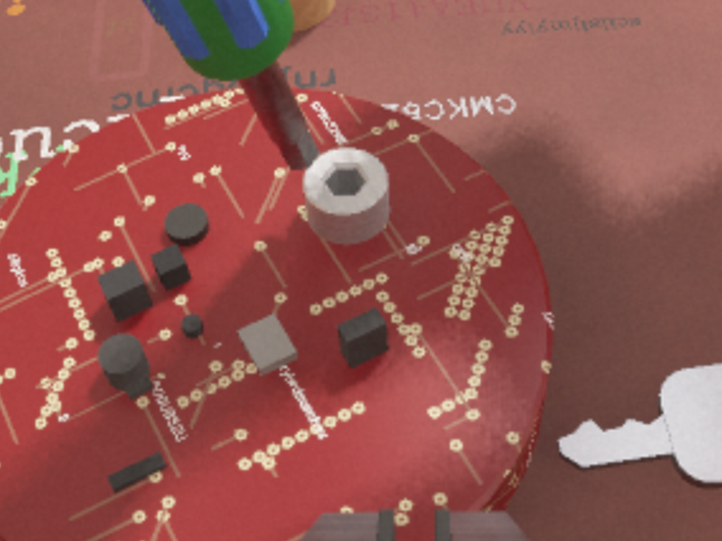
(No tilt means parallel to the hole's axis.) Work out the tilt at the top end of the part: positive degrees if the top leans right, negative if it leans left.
-9°
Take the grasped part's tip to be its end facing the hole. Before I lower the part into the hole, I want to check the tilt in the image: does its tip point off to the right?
Yes
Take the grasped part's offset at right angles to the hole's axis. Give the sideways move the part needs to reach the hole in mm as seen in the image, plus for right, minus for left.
+6.6 mm
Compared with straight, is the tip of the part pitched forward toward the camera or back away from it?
The tip is pitched back away from the camera.
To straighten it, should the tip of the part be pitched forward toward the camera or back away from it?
The tip should be pitched forward toward the camera.
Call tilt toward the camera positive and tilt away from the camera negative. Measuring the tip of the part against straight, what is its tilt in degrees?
-15°
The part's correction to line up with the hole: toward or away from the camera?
Toward
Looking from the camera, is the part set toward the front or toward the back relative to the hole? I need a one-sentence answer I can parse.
It is set toward the back.
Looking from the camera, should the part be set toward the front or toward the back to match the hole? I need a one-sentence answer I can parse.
It should be set toward the front.
